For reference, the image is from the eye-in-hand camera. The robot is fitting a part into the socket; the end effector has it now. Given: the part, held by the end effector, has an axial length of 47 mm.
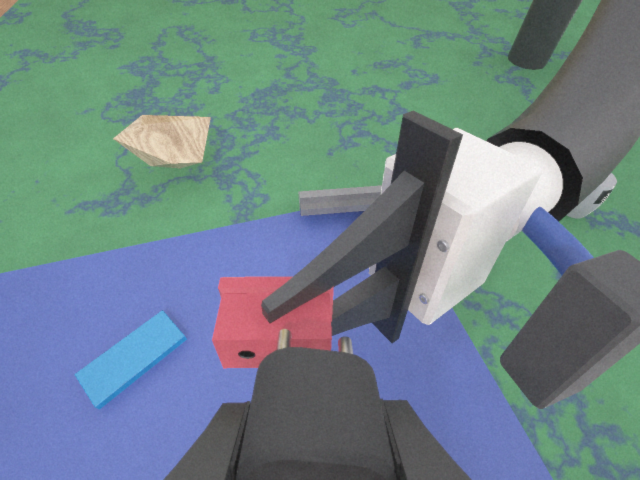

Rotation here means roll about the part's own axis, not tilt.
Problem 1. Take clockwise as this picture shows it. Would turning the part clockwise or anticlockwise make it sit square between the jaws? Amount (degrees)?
anticlockwise, 9 deg
